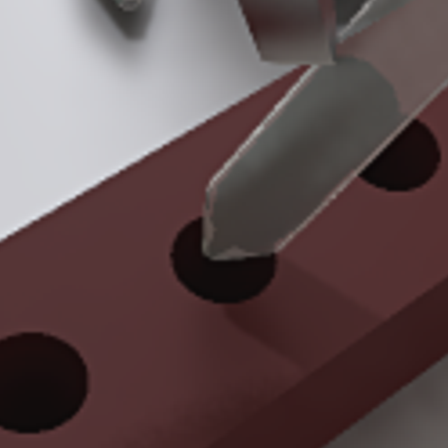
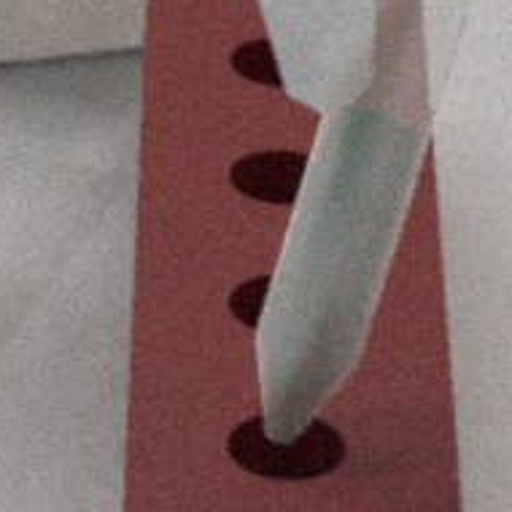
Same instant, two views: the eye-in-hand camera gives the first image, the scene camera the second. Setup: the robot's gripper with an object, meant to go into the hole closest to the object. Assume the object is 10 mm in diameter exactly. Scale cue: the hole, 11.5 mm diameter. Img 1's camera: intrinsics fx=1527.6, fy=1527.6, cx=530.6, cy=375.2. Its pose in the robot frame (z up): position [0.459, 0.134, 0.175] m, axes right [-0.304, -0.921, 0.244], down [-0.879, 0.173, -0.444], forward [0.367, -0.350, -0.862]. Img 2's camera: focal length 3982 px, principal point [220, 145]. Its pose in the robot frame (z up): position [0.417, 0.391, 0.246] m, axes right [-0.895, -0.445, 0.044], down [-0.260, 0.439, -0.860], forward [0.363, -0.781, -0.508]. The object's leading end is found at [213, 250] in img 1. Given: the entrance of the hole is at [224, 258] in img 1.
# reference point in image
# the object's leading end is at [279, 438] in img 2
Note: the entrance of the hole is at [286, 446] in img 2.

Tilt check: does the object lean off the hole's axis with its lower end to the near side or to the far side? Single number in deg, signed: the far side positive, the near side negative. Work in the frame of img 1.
-1
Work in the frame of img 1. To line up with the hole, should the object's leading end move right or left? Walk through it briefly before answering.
Lower end at [213, 250], hole at [224, 258]
Gap along the axis ≈ 1.6 mm
Pushed straight in, it lands at [212, 257]
Its miss has a component of 11.6 px left
Scale that way ≈ 9.36 px/mm
Offset = 11.6 / 9.36 = 1.2 mm
So: Right
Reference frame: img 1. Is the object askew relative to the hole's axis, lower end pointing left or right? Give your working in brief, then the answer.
Lower end at [213, 250]
30 mm back along its center line: [348, 107]
If it were straight, that would be at [235, 81]
The difference has a component of 116.4 px right
At about 10.96 px/mm, that's 116.4 / 10.96 = 10.6 mm
Its back end leans asin(10.6 / 30) = 21° that way, so its lower end points left
So: Left
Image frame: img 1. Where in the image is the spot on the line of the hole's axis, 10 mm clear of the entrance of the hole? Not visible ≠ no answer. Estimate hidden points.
[231, 208]
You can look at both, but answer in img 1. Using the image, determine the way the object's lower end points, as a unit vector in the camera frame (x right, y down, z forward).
[-0.57, 0.39, 0.72]
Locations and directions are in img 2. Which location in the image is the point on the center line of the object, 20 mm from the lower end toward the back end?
[339, 244]
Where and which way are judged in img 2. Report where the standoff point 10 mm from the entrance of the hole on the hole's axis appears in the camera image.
[291, 359]
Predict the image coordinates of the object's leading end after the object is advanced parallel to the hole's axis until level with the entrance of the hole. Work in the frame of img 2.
[278, 452]
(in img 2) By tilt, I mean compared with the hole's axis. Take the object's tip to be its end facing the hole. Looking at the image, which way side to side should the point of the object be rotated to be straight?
Right
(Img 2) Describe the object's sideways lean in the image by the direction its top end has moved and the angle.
Right, 13°
